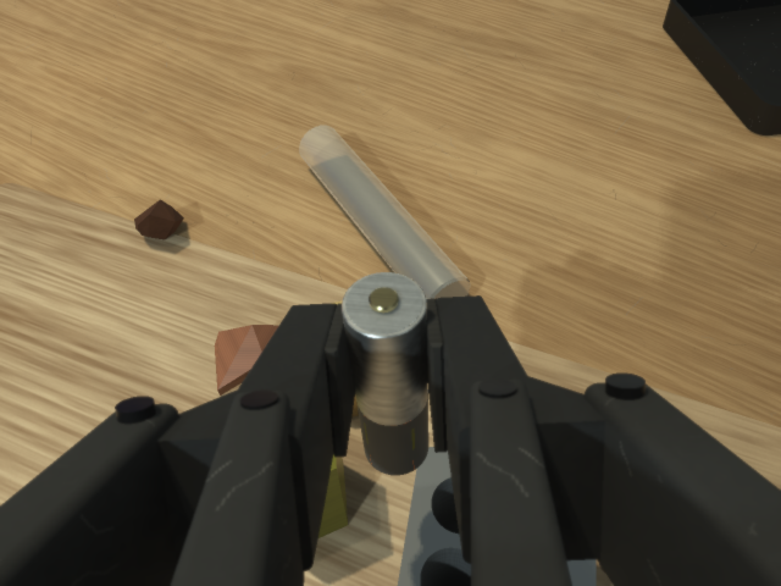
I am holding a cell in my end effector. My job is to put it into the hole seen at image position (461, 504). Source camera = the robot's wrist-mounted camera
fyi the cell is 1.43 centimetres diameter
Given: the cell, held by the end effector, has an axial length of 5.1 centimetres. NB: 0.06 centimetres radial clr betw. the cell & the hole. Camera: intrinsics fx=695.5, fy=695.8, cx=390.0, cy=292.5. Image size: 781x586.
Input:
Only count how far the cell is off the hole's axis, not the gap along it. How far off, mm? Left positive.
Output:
16 mm
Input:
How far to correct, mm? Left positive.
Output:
-16 mm
